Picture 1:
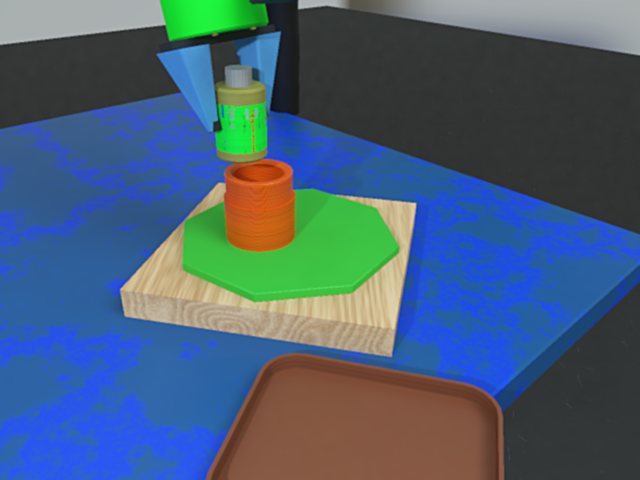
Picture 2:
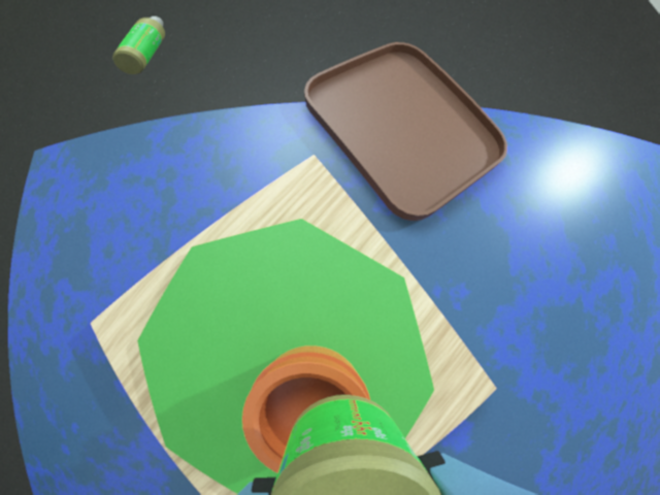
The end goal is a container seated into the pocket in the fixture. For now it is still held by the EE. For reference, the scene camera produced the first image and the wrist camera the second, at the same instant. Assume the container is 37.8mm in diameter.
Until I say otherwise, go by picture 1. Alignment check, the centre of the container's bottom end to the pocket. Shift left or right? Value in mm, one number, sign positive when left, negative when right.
-12.0
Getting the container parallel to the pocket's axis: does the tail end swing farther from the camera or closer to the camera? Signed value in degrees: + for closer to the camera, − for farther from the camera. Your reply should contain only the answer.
1
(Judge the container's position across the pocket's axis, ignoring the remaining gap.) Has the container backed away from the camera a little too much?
No
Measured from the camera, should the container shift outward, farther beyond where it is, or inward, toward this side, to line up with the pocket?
Outward
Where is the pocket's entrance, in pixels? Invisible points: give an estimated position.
(258, 170)
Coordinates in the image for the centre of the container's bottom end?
(242, 155)
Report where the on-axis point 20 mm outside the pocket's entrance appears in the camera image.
(257, 146)
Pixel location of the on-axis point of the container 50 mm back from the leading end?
(239, 89)
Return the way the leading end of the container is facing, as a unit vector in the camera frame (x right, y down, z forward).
[-0.02, 0.89, 0.46]
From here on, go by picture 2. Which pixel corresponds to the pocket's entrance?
(307, 425)
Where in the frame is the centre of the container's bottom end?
(343, 442)
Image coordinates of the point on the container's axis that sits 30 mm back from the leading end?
(349, 482)
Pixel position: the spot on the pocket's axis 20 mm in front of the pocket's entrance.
(305, 443)
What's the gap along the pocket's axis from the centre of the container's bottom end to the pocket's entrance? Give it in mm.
15.3 mm
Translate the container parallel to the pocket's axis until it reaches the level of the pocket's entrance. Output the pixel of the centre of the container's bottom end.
(341, 429)
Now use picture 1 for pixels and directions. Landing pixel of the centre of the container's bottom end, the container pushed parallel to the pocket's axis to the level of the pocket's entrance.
(243, 174)
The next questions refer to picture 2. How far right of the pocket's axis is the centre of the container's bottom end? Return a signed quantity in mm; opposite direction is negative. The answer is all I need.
13.3
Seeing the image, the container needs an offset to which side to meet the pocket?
The left
